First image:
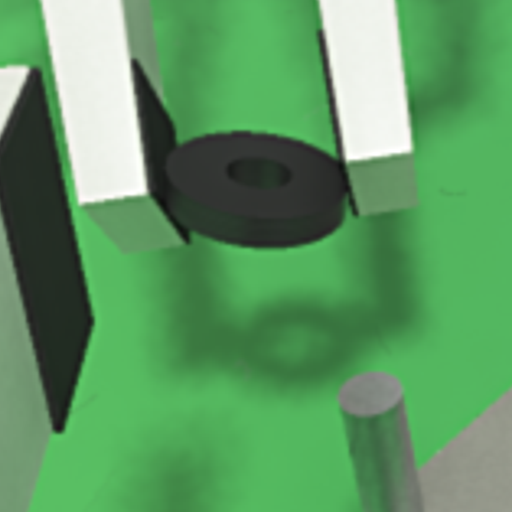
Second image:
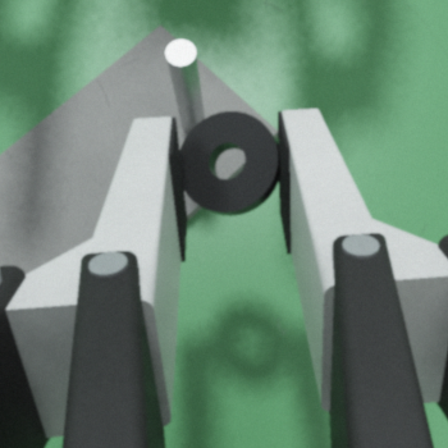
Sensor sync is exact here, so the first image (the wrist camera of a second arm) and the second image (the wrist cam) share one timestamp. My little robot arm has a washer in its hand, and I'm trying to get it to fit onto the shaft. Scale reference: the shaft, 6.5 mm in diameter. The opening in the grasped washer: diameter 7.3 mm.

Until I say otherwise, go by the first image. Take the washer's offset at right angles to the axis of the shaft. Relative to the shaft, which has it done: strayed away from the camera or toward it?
away
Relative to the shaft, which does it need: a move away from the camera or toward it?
toward
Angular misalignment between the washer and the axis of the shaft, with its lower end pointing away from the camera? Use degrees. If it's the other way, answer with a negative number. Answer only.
-4
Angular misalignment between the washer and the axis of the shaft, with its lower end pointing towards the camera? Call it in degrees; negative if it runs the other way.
+4
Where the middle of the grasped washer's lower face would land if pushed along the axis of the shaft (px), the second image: [233, 174]
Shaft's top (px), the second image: [180, 52]
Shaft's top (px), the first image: [370, 393]
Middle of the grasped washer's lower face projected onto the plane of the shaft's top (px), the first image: [263, 237]
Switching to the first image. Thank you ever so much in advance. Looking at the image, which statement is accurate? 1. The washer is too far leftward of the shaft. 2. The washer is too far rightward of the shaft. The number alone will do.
1
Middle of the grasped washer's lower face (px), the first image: [255, 204]
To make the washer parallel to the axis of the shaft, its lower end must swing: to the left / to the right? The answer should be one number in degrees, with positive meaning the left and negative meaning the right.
-16
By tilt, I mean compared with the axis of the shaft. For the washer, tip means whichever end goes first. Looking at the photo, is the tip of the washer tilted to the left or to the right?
To the left.
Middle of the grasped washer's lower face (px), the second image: [232, 166]
